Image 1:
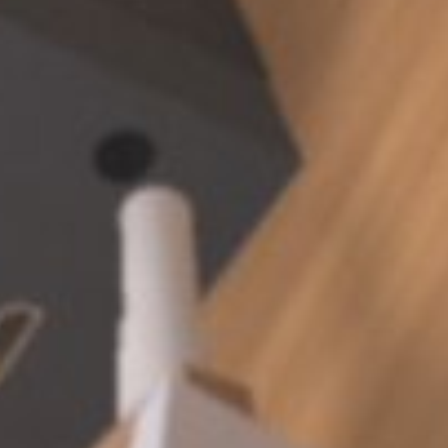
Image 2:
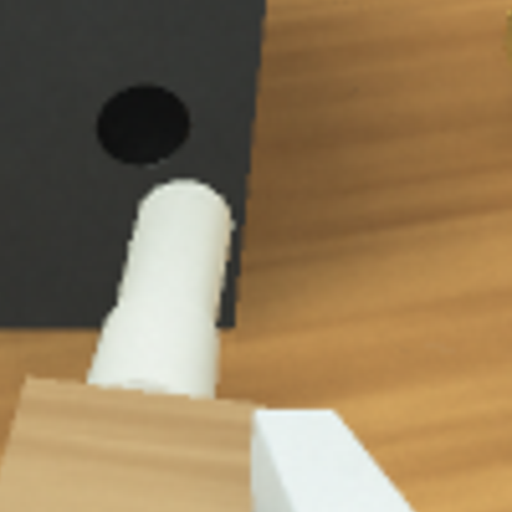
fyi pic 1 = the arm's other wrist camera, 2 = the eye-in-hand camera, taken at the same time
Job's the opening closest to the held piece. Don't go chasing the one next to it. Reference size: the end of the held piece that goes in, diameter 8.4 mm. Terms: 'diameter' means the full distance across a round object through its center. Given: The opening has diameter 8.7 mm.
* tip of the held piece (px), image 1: (156, 211)
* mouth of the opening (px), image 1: (125, 157)
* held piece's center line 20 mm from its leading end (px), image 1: (163, 334)
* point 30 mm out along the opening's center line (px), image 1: (158, 297)
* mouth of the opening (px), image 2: (143, 126)
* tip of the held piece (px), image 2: (185, 220)
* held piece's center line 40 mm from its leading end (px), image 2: (129, 496)
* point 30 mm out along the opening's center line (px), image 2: (170, 306)
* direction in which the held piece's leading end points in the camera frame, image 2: [0.19, -0.58, 0.79]
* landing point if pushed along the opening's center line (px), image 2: (170, 132)
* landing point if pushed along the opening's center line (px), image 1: (139, 145)
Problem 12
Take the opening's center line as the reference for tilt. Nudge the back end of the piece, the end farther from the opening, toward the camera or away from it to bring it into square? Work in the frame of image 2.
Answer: Away from it
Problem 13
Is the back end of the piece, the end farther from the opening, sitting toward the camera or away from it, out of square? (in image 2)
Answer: Toward the camera
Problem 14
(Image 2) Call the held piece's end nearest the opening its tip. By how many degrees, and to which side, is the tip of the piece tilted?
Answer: 11° to the right
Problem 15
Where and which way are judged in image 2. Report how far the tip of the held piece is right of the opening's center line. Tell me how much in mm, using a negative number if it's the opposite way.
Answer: 2.4
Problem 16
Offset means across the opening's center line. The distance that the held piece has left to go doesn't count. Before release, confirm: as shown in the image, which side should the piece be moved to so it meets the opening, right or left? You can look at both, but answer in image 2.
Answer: Left
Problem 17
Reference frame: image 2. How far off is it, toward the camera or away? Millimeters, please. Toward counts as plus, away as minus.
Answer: -1.1 mm
